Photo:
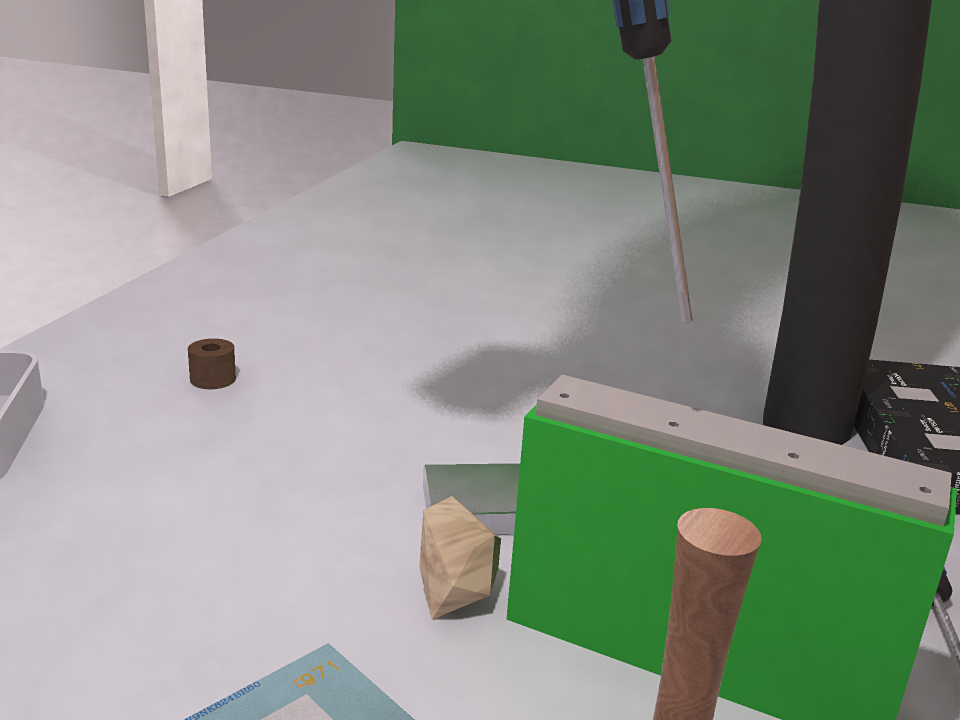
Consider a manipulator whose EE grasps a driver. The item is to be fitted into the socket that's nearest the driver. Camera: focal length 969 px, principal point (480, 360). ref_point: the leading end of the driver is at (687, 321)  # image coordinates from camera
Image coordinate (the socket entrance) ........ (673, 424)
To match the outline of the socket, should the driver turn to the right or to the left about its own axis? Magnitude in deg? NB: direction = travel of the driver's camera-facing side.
Unclear from this view: somewhere between 9° left and 33° right. A closer look or another angle would help.
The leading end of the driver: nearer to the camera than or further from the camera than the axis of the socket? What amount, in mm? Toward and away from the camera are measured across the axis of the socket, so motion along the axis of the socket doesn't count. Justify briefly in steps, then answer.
Tip at (687, 321), socket at (673, 424)
Gap along the axis ≈ 37.3 mm
Pushed straight in, it lands at (671, 422)
Its miss has a component of 1.0 px further from the camera
Scale that way ≈ 1.33 px/mm
Offset = 1.0 / 1.33 = 0.8 mm
Answer: 0.8 mm further
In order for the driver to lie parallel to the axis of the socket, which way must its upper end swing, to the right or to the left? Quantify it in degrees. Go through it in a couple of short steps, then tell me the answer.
Tip at (687, 321)
50 mm back along its center line: (665, 170)
If it were straight, that would be at (711, 168)
The difference has a component of 45.8 px to the left
At about 3.34 px/mm, that's 45.8 / 3.34 = 13.7 mm
Its upper end leans asin(13.7 / 50) = 16° that way, so its tip points to the right
Answer: 16° right
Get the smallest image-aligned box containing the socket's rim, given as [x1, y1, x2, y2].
[668, 421, 679, 426]
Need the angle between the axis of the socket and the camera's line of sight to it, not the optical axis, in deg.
63
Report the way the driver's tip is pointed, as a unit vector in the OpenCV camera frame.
[0.21, 0.91, 0.35]
